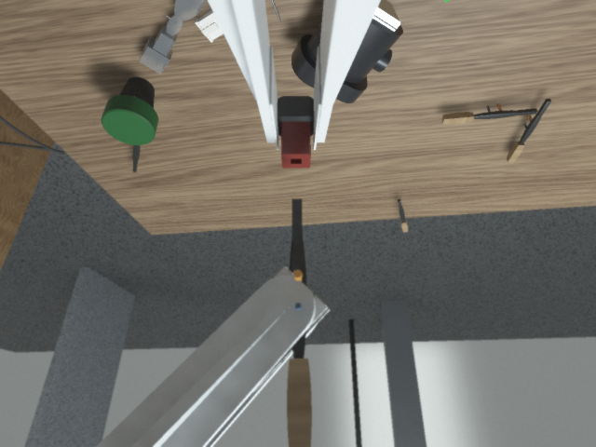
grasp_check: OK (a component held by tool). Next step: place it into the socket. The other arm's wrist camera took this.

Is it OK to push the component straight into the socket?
Yes. It's lined up and straight, so push it straight in.
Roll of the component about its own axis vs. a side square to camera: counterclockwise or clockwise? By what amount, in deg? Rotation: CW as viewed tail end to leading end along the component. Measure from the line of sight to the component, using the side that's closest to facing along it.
Unclear from this view: somewhere between 8° clockwise and 38° counterclockwise. I'd look again from closer, or from another side.
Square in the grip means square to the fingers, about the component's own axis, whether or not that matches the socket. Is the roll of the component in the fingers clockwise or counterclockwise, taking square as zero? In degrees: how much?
Unclear from this view: somewhere between 39° clockwise and 8° counterclockwise. I'd look again from closer, or from another side.
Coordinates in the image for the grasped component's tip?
[296, 200]
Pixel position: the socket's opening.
[296, 161]
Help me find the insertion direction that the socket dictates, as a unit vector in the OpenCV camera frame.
[-0.01, -0.95, 0.31]
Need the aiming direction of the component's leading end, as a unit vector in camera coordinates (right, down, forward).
[-0.01, -0.95, 0.31]
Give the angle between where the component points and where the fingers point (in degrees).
46°
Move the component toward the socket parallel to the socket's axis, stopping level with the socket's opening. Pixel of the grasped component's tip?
[296, 161]
